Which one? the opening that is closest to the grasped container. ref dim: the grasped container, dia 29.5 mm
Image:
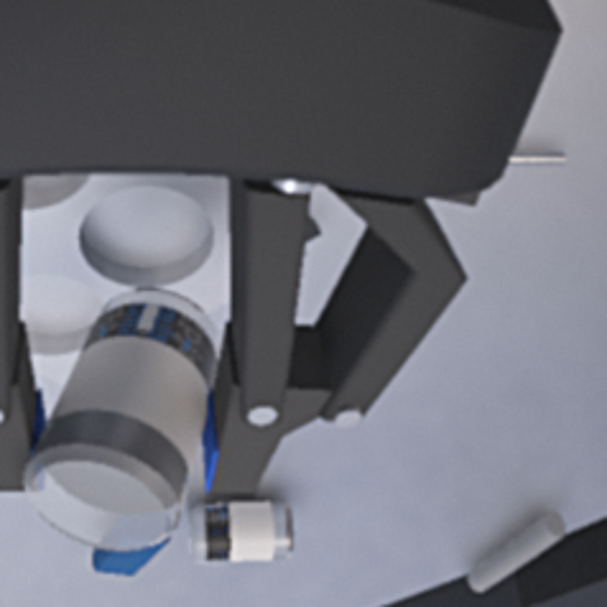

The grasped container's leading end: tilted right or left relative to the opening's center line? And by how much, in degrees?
14° right

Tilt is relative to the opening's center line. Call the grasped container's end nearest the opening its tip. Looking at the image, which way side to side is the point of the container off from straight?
Right

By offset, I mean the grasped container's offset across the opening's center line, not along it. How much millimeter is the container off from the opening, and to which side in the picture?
2.1 mm to the right

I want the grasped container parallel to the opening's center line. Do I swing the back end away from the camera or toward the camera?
away

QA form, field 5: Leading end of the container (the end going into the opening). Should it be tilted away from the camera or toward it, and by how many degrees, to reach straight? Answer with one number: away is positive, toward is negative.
-11°

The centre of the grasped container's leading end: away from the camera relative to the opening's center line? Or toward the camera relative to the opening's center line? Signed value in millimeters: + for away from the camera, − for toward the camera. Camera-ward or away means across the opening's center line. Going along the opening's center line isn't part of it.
0.9
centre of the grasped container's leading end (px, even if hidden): x=159, y=336
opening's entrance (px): x=146, y=240
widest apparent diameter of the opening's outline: 136 px
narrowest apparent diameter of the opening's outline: 101 px
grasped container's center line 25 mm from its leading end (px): x=133, y=408
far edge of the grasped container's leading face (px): x=158, y=376
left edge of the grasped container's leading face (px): x=106, y=330
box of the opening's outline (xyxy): [78, 186, 214, 287]
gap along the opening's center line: 34.4 mm
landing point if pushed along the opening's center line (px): x=154, y=242
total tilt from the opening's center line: 17°
